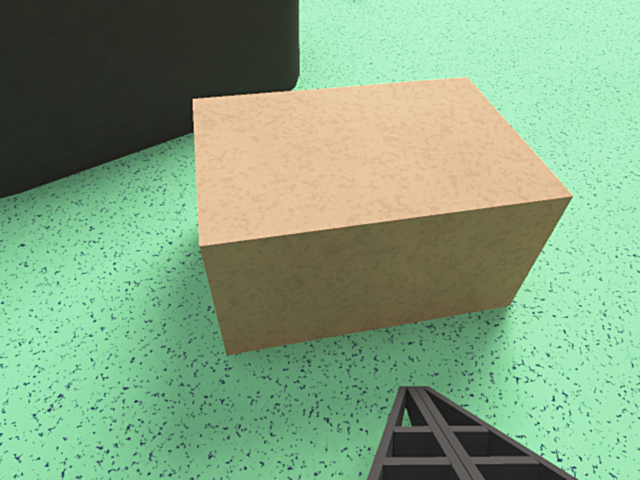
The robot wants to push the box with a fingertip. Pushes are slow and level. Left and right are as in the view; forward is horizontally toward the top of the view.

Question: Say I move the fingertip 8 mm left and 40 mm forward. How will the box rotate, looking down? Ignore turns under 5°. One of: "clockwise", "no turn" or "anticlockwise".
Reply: no turn
